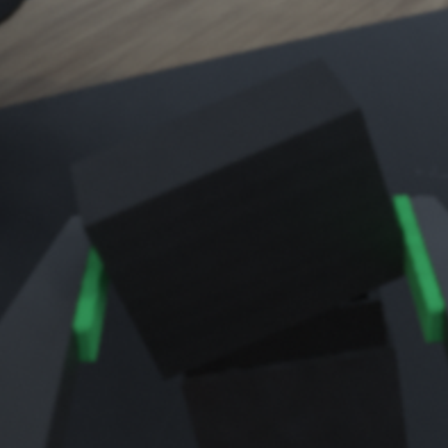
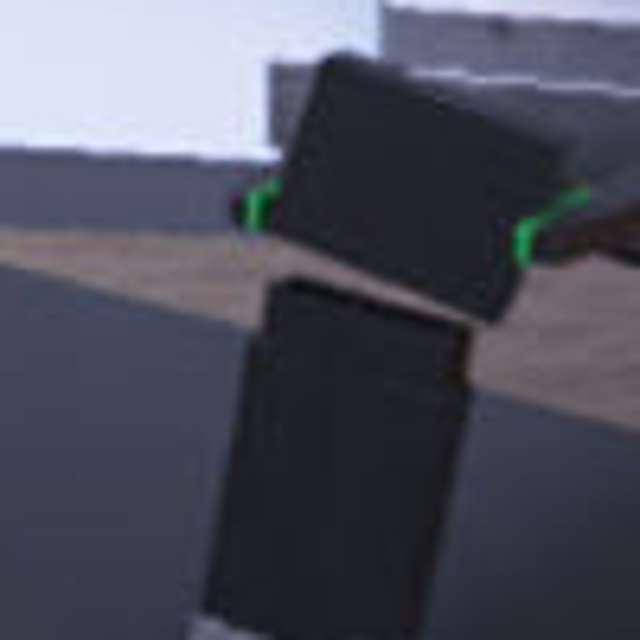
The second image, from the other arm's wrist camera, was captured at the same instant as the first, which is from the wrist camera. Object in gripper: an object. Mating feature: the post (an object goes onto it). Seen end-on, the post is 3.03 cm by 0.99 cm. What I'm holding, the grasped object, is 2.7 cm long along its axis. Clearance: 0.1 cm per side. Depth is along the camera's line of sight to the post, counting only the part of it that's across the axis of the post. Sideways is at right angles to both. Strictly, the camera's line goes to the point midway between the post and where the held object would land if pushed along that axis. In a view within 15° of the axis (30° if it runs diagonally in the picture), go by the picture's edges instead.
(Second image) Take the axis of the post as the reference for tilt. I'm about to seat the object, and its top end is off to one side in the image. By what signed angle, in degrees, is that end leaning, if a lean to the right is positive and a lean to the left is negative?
10.0°

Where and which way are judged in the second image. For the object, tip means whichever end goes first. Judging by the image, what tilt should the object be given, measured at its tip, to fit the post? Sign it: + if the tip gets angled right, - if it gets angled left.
10.0°

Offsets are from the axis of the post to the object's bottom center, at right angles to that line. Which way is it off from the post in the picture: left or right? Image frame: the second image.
Right

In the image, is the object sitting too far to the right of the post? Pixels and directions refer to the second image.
Yes

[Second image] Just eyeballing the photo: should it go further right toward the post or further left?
It should go further left.

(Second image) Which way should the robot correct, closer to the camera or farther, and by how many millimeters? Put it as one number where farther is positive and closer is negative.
-4.8 mm

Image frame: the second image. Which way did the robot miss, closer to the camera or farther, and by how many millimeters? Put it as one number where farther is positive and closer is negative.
+4.8 mm
